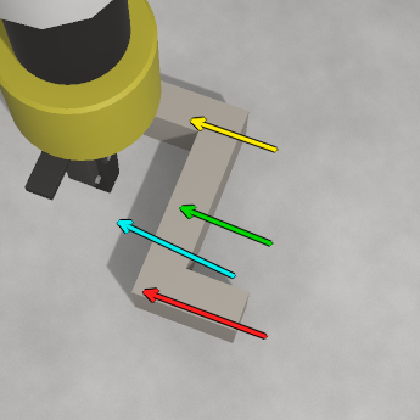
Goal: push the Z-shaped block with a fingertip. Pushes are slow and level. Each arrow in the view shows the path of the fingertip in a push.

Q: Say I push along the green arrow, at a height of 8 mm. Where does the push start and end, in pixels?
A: From (270, 243) to (182, 208)

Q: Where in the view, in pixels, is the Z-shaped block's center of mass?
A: (192, 208)

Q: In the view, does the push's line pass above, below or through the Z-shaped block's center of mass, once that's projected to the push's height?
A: Through it

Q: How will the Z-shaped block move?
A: It slides along with almost no turn.
